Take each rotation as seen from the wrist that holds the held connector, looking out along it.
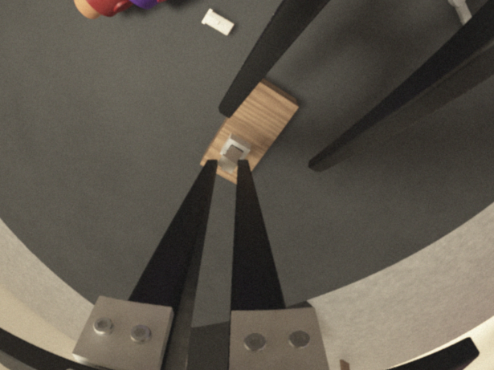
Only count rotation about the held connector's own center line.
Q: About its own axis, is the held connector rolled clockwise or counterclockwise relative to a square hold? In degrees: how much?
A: clockwise, 32°

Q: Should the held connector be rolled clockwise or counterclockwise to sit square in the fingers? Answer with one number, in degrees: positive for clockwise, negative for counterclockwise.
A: -32
